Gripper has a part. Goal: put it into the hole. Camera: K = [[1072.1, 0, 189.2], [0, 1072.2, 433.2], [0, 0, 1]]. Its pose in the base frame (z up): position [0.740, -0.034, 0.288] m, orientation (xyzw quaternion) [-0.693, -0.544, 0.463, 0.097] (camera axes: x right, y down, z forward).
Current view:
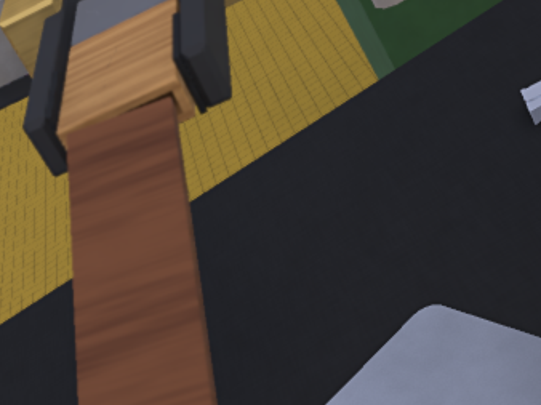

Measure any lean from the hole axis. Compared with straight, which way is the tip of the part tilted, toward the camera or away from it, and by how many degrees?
Toward the camera, 10°

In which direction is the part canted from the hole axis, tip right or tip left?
Left

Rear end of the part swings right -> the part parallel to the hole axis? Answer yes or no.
No

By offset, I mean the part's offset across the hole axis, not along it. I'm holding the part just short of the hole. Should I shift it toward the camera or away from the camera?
I should shift it away from the camera.

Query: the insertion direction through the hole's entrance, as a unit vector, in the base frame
[-1.00, 0.00, 0.06]

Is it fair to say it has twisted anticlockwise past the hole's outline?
No

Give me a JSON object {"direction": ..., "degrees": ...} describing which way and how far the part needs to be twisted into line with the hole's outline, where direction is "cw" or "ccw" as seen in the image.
{"direction": "ccw", "degrees": 5}

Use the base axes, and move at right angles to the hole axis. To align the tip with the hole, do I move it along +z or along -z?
-z

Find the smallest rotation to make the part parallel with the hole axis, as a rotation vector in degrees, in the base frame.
[0, -11, 1]

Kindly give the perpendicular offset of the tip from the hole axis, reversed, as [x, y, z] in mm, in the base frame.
[-0.3, -3.4, -5.8]

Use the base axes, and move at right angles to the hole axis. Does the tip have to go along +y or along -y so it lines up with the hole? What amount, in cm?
-y, 0.3 cm
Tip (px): [121, 121]
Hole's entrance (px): [125, 125]
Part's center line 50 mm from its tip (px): [138, 311]
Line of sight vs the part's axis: 38°
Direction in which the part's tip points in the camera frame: [-0.10, -0.81, 0.57]
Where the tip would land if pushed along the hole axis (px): [123, 95]
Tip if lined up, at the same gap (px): [123, 152]
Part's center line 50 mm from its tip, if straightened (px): [110, 270]
